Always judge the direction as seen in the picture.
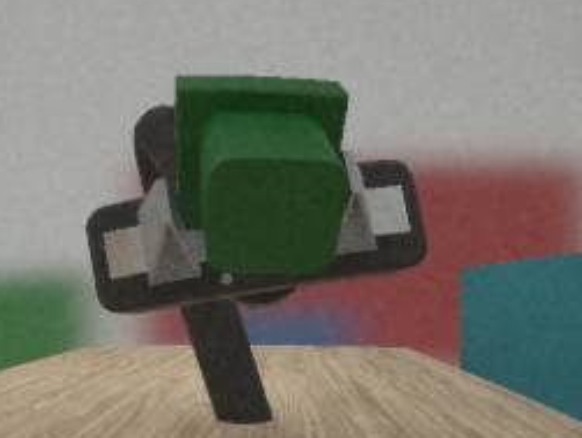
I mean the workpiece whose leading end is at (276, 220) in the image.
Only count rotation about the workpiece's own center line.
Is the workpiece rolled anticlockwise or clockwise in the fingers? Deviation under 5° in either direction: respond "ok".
clockwise
